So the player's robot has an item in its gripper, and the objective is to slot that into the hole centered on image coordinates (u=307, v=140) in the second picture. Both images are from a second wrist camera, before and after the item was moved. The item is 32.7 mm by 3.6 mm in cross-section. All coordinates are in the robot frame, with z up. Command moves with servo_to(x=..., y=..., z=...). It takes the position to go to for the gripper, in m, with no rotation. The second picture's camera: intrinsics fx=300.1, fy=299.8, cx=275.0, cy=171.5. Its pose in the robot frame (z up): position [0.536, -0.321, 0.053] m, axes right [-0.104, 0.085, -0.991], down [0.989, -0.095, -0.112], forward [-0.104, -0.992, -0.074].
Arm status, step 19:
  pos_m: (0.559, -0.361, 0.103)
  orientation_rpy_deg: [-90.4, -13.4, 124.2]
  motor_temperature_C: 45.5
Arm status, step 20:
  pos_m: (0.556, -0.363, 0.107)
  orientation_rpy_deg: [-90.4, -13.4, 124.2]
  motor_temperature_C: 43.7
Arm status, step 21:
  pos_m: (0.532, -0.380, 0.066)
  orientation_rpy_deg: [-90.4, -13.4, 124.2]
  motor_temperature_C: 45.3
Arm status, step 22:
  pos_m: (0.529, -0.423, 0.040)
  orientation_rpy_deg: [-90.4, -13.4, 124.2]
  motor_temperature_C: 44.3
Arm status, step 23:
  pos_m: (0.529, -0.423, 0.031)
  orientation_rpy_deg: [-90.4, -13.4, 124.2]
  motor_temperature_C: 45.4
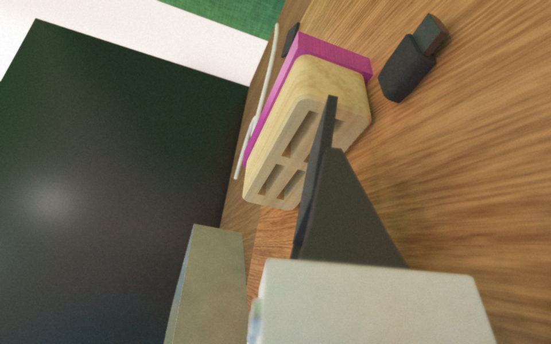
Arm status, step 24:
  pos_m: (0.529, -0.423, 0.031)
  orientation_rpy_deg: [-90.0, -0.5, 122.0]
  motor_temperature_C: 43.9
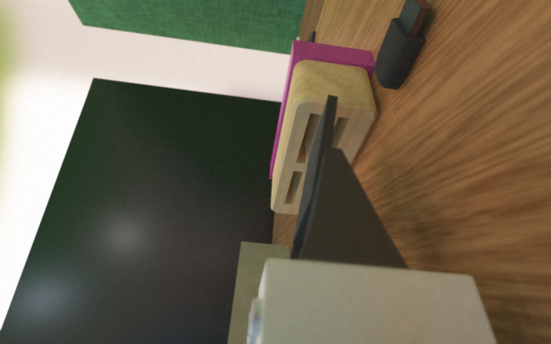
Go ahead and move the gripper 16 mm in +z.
servo_to(x=0.529, y=-0.423, z=0.047)
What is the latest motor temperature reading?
43.9 C
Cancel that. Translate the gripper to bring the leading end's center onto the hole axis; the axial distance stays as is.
servo_to(x=0.540, y=-0.441, z=0.032)
